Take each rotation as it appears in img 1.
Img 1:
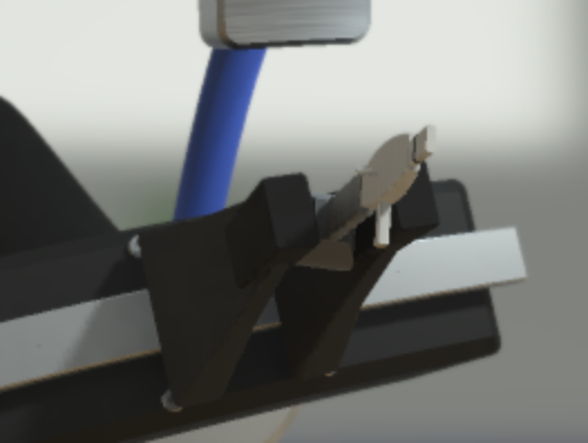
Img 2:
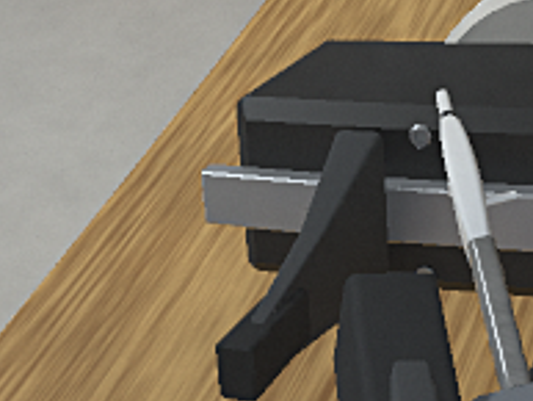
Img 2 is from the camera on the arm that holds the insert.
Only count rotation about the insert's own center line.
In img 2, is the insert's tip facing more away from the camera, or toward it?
Away
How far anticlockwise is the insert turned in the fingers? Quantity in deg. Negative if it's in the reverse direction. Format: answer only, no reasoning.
-17
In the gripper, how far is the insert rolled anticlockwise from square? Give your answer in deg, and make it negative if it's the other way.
-17
